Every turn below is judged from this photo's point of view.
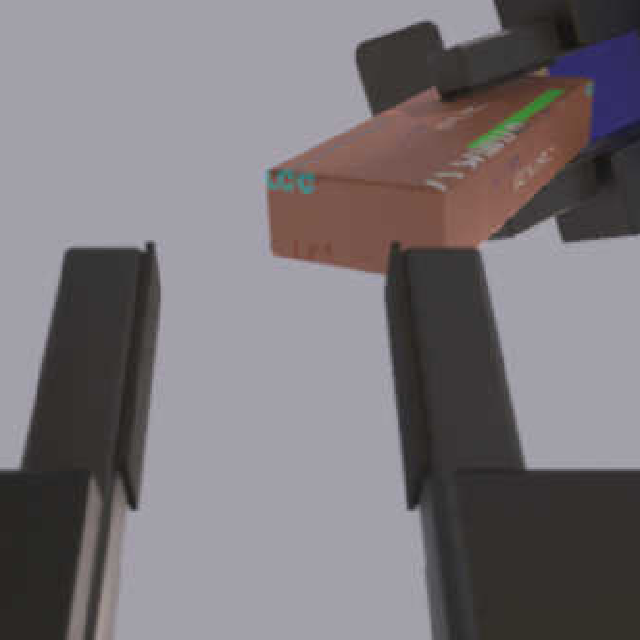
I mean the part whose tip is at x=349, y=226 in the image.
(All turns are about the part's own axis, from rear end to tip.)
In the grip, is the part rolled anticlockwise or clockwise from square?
clockwise
